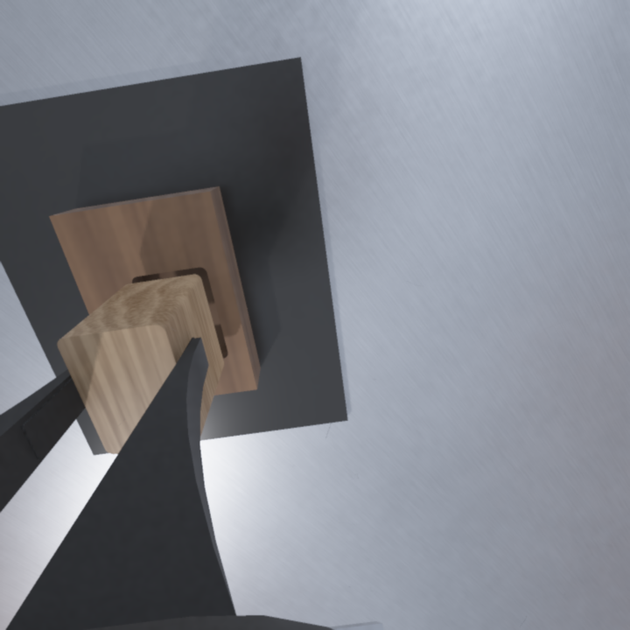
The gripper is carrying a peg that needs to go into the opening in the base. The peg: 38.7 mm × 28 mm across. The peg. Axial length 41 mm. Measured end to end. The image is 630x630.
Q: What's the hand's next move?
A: It's lined up and straight, so push it straight in.
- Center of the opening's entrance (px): x=182, y=319
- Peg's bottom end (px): x=176, y=328
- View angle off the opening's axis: 29°
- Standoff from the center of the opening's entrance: 8.3 mm
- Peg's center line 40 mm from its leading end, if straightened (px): x=133, y=392
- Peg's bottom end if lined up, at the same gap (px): x=176, y=328
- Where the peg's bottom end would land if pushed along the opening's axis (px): x=182, y=319
